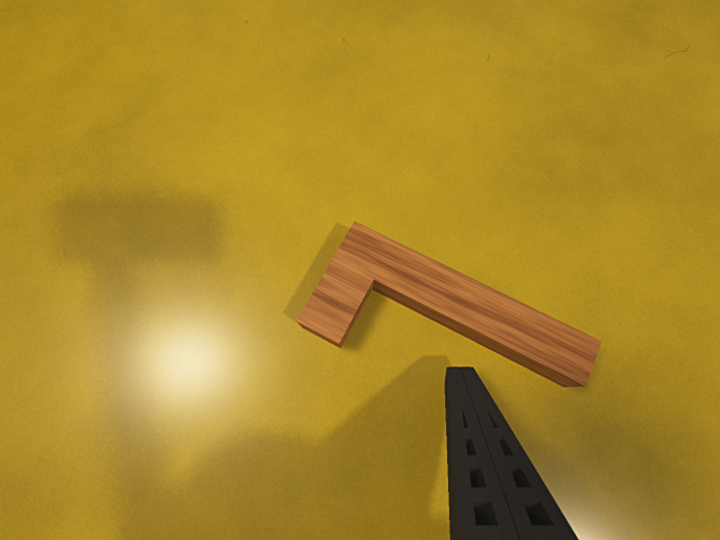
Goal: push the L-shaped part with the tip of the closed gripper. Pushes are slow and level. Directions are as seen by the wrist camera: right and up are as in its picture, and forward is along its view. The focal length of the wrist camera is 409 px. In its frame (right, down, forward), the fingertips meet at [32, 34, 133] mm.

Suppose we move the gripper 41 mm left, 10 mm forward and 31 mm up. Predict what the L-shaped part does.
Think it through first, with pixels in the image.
The push goes from [458, 375] to [333, 277].
In the image, it goes mostly left.
The center of mass is at [432, 303].
The push's line passes below the center of mass.
Pushing left, below the center of mass, turns it clockwise.
Answer: It slides, and turns clockwise by about 10° (seen from above).
